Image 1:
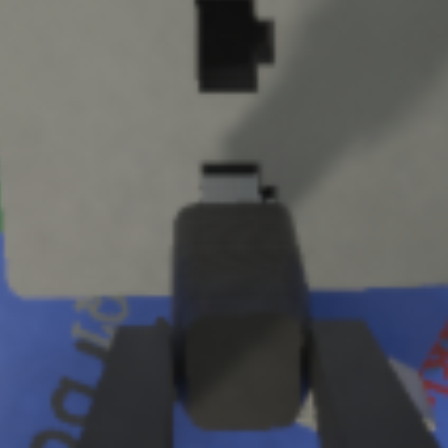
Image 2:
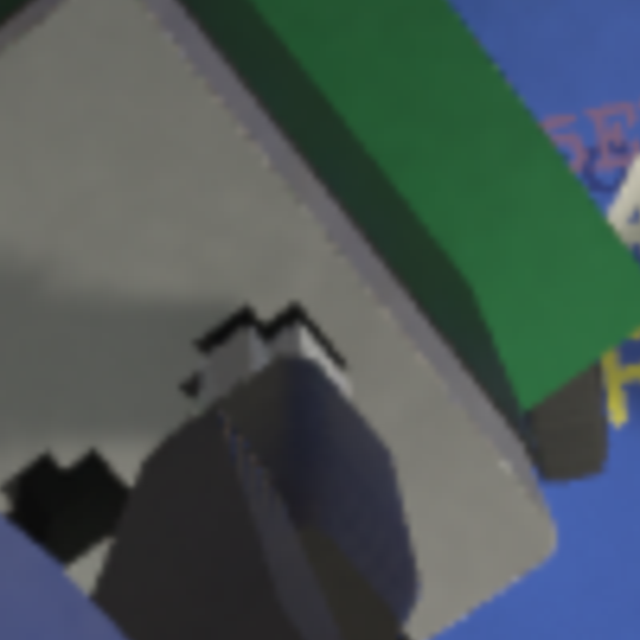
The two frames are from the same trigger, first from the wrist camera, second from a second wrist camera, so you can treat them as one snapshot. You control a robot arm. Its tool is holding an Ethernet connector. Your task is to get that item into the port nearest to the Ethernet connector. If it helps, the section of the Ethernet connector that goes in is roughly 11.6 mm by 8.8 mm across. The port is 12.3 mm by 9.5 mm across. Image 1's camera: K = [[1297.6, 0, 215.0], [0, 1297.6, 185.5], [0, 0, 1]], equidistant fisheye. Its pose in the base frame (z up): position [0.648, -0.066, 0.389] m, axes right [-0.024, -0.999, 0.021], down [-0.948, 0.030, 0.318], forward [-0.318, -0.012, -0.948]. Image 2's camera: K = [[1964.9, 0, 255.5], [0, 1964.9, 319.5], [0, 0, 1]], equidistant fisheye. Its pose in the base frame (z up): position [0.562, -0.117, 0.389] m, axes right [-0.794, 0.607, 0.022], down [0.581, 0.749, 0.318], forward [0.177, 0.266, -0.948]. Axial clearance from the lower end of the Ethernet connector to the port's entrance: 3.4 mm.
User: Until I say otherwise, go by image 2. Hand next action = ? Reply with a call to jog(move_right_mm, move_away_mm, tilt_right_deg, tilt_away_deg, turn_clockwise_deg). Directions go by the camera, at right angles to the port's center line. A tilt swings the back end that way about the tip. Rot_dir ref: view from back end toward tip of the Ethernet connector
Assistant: jog(-0.1, -0.2, 0, 0, 0)
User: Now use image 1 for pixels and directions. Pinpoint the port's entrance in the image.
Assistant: (230, 209)
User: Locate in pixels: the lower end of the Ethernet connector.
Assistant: (229, 219)
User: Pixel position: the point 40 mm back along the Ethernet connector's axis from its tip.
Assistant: (243, 364)
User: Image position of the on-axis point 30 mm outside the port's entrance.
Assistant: (239, 306)
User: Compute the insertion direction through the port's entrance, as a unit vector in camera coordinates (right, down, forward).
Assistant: [-0.02, -0.32, 0.95]
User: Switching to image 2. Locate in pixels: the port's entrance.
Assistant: (263, 376)
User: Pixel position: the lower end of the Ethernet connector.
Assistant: (266, 392)
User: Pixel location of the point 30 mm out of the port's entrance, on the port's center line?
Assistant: (274, 526)
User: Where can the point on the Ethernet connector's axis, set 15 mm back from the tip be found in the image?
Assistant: (271, 463)
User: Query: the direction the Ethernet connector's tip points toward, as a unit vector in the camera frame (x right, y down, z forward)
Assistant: [-0.02, -0.32, 0.95]
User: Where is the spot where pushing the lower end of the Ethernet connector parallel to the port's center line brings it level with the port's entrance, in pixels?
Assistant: (265, 377)
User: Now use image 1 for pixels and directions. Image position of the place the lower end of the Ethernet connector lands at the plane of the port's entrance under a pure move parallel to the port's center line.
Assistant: (228, 209)
